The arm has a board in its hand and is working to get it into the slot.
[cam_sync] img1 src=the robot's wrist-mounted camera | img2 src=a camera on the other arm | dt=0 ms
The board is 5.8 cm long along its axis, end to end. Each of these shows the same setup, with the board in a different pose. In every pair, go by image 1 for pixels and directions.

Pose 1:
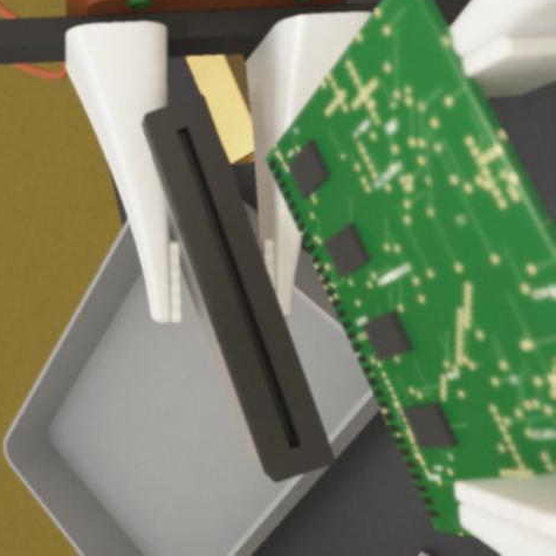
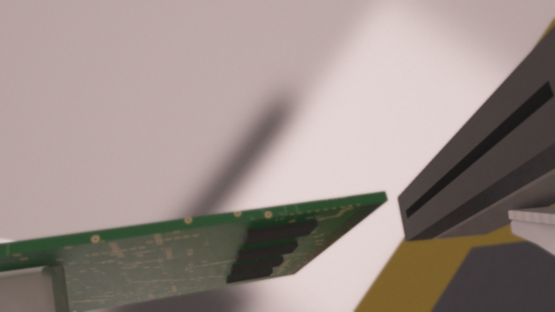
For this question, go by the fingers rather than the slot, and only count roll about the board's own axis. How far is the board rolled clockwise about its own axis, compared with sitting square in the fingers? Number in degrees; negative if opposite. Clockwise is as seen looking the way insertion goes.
-16
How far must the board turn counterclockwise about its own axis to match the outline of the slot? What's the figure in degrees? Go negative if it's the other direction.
-1
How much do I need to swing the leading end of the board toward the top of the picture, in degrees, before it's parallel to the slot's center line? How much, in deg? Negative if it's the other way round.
+11
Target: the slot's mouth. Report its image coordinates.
(238, 286)

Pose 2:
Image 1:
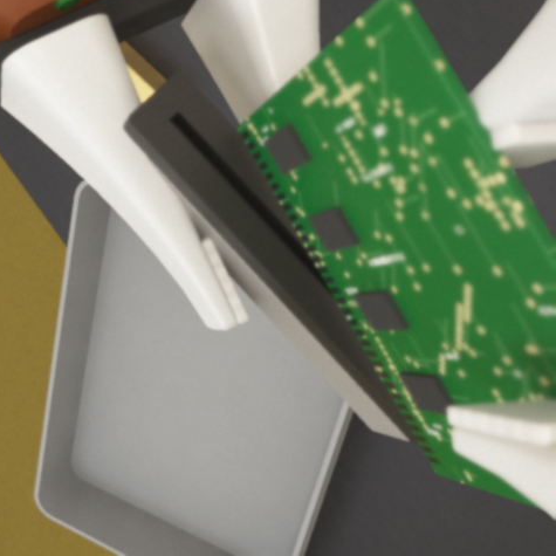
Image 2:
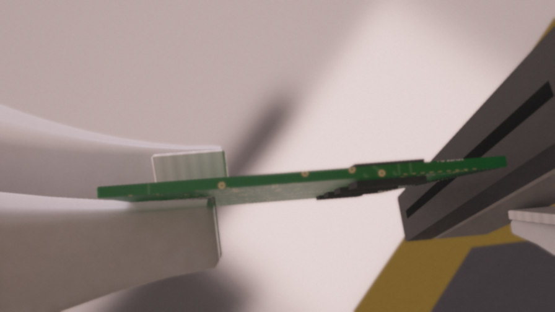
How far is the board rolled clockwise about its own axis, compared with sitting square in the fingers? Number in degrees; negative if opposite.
-25
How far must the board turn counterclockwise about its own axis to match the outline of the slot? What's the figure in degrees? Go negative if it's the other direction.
+14
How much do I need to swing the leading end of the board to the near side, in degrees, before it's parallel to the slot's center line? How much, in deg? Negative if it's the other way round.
+1
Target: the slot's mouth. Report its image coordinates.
(305, 258)
